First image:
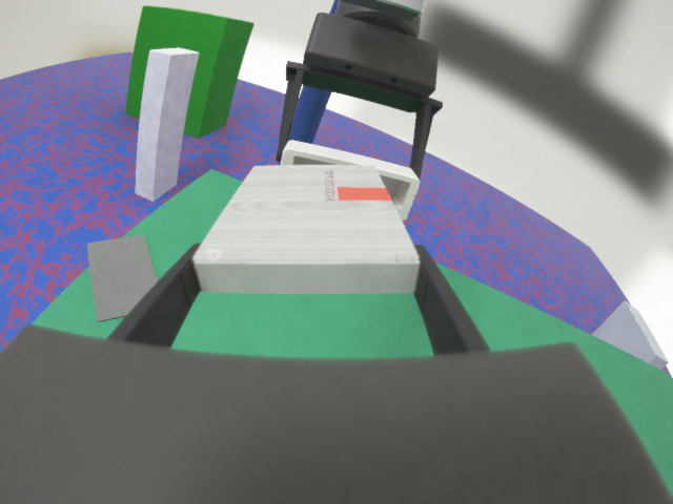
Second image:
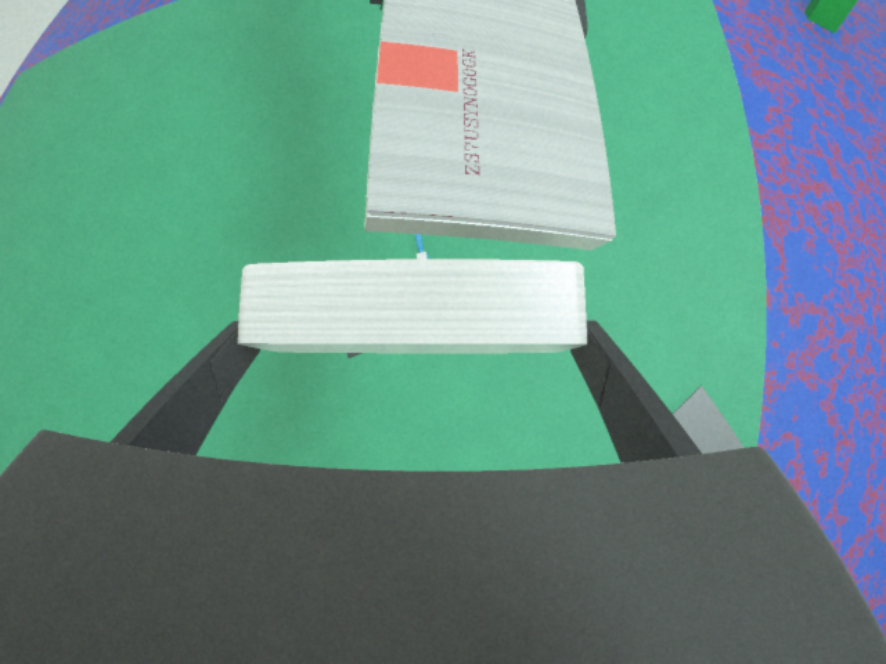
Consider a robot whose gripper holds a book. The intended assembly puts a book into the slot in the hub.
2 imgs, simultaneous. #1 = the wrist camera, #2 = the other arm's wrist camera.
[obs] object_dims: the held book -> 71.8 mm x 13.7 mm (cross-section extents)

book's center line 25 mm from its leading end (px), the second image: (493, 154)
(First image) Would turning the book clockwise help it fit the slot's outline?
Yes.
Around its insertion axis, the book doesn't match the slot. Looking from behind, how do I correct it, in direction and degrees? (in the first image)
Clockwise by 13°
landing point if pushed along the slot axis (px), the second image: (497, 269)
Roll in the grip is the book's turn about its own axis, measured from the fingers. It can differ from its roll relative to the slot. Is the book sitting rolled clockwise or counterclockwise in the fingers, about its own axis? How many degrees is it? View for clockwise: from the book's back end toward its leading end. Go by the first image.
0°
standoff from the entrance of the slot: 10.5 mm
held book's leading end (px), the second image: (496, 233)
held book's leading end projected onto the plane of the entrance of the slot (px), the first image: (314, 169)
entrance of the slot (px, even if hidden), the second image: (409, 272)
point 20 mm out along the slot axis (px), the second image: (410, 206)
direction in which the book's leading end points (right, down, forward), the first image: [-0.03, -0.51, 0.86]
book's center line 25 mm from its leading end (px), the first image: (312, 188)
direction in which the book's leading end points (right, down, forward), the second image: [0.00, 1.00, -0.09]
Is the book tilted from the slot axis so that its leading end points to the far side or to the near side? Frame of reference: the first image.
far side
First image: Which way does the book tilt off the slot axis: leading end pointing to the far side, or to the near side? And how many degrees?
2° to the far side
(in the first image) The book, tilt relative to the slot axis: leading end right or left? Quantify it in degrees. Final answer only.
0°
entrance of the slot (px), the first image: (350, 182)
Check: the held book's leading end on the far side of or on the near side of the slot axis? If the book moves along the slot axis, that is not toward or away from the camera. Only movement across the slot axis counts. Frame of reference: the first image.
near side
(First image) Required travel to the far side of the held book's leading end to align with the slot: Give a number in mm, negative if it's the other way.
+10.0
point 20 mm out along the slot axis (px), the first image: (352, 194)
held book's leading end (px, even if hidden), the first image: (314, 175)
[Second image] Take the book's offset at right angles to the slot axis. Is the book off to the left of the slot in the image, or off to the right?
It's off to the right.
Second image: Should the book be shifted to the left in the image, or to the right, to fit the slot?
It should be shifted to the left.
